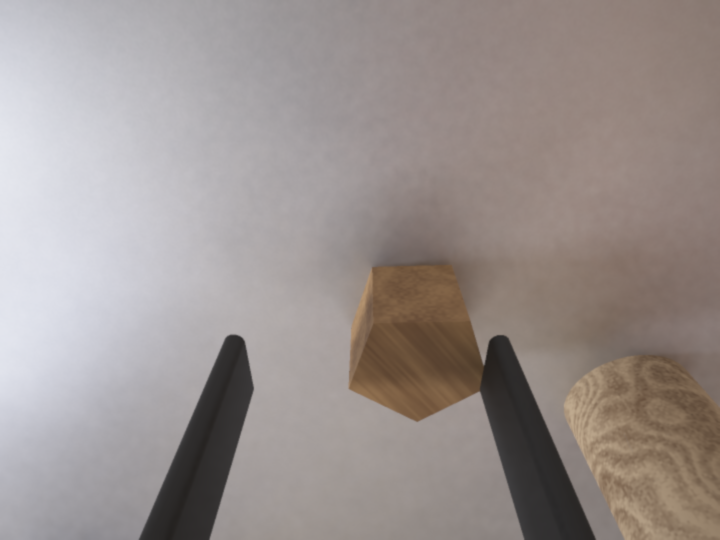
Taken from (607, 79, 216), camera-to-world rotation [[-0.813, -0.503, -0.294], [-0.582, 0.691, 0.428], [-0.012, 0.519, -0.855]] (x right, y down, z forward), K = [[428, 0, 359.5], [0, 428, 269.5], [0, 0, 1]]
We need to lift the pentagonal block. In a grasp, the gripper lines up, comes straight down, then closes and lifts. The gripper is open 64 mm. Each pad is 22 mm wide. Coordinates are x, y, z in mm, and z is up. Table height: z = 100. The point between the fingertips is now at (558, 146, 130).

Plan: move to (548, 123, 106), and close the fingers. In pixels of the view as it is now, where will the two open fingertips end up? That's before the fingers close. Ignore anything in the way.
(331, 281) and (541, 281)

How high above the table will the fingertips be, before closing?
6 mm

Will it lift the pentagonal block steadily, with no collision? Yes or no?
Yes
